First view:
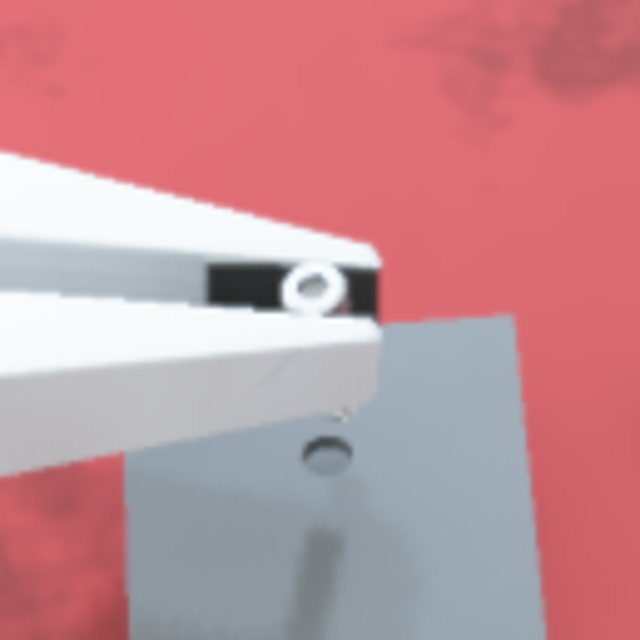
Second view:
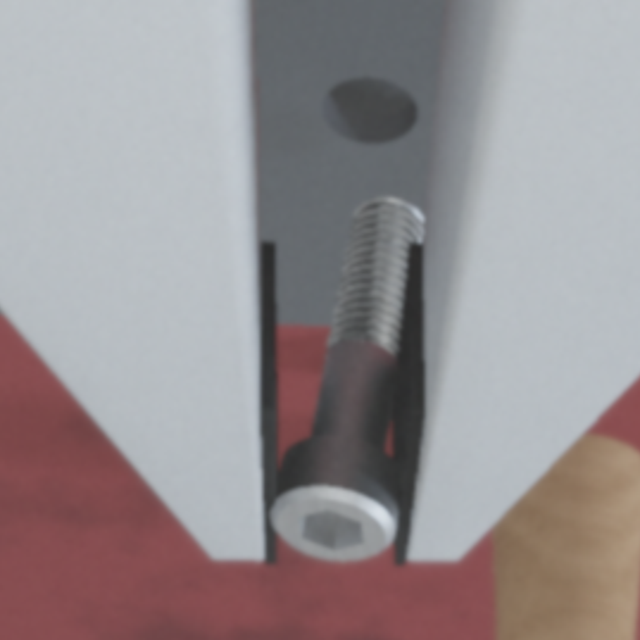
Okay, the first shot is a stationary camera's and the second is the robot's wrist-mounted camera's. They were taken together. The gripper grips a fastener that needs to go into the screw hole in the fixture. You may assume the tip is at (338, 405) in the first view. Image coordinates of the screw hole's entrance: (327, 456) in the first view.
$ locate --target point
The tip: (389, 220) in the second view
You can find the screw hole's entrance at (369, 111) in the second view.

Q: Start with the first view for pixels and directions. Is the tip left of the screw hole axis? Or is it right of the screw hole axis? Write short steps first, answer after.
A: Tip at (338, 405), screw hole at (327, 456)
Gap along the axis ≈ 7.6 mm
Pushed straight in, it lands at (341, 444)
Its miss has a component of 14.7 px right
Scale that way ≈ 7.88 px/mm
Offset = 14.7 / 7.88 = 1.9 mm
Final answer: right

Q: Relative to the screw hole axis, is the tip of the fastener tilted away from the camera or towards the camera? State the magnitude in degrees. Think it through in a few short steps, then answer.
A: Tip at (338, 405)
20 mm back along its center line: (318, 311)
If it were straight, that would be at (330, 300)
The difference has a component of 9.5 px towards the camera
At about 6.22 px/mm, that's 9.5 / 6.22 = 1.5 mm
Its rear end leans asin(1.5 / 20) = 4° that way, so its tip points away from the camera
Final answer: away, 4°

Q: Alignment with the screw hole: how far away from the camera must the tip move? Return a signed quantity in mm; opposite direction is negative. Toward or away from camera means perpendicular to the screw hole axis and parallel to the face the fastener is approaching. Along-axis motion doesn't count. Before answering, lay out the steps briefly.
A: The first view: tip at (338, 405), screw hole at (327, 456)
The second view: tip at (389, 220), screw hole at (369, 111)
Let g be the gap along the axis, d the offset away from the first view's camera, and s the offset to the right in the first view
s ≈ 1.9 mm
In the first view it looks 6.2 mm out along the axis: 0.63 g + 0.78 d = 6.2
In the second view it looks 2.0 mm across the axis (right is positive): 1.0 d + 0.09 s = 2.0
Solving: g = 7.6 mm, d = 1.8 mm
Final answer: -1.8
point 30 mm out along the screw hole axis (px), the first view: (315, 300)
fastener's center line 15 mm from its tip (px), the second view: (356, 398)
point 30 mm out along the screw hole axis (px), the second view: (336, 495)
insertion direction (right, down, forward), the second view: [0.08, -0.91, 0.40]
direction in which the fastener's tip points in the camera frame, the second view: [0.16, -0.87, 0.47]
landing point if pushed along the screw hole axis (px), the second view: (396, 130)

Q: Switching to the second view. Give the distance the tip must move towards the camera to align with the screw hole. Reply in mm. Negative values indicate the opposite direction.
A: +1.7

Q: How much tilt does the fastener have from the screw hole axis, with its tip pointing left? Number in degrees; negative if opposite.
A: -5
